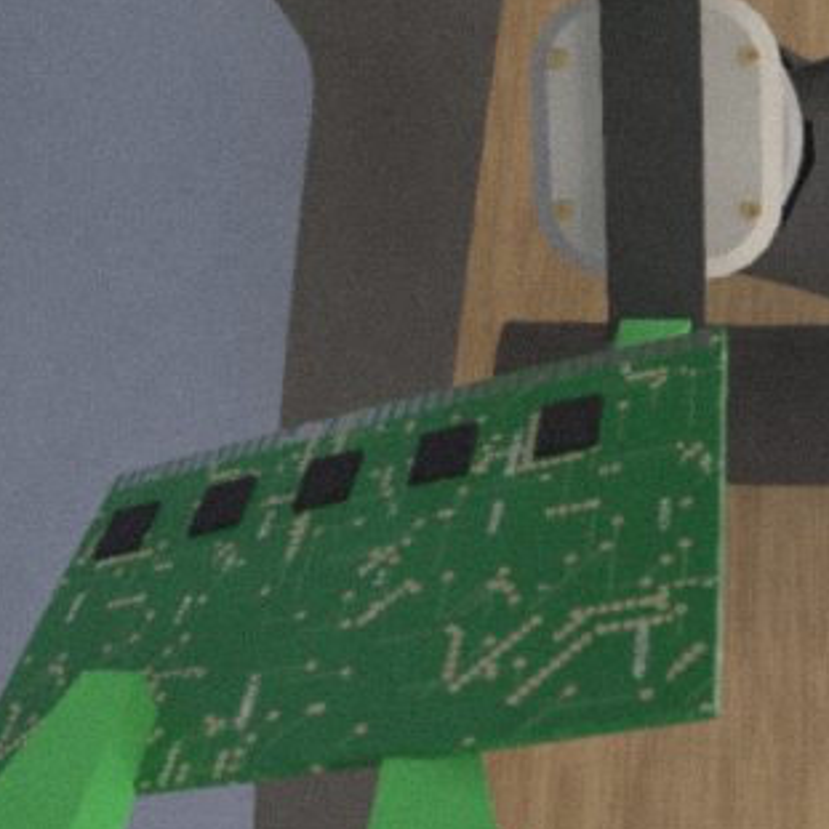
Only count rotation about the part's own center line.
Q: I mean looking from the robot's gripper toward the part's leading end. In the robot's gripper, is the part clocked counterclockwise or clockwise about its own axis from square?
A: counterclockwise

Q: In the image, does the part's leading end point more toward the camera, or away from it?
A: away
